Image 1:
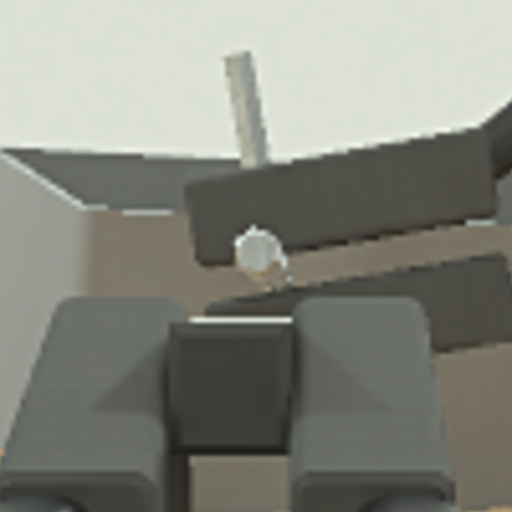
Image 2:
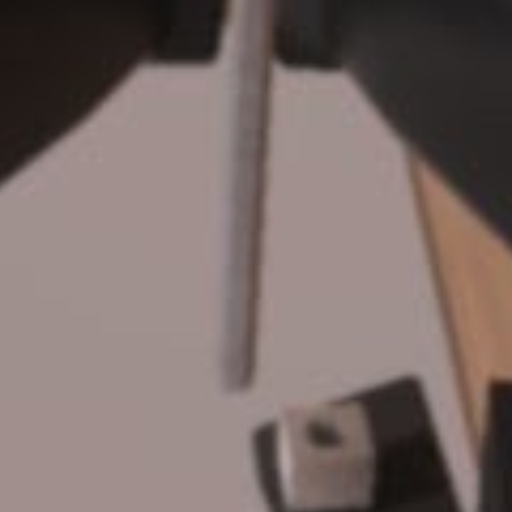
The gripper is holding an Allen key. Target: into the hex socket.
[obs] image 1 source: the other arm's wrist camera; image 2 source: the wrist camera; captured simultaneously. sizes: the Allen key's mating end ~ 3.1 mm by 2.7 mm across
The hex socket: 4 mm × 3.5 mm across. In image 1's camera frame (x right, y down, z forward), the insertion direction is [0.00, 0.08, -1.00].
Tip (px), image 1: (256, 251)
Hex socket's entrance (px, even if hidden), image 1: (244, 374)
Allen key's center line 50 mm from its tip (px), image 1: (273, 274)
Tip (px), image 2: (234, 382)
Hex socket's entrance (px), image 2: (326, 432)
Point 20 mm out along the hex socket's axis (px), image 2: (340, 220)
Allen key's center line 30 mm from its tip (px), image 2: (252, 40)
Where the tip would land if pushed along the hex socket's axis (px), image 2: (231, 445)
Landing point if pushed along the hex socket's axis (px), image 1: (254, 249)
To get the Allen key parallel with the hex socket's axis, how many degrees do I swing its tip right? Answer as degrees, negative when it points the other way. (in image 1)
0
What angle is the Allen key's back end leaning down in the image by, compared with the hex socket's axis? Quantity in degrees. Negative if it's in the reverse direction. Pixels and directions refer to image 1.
+1
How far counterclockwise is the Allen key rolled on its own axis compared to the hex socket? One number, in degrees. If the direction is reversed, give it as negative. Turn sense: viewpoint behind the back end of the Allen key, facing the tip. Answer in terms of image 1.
-10
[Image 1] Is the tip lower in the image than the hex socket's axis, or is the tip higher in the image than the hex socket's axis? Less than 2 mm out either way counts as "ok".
Higher
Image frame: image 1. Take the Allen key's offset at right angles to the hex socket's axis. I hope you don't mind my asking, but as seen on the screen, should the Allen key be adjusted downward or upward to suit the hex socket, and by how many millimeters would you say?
Downward, 7.7 mm
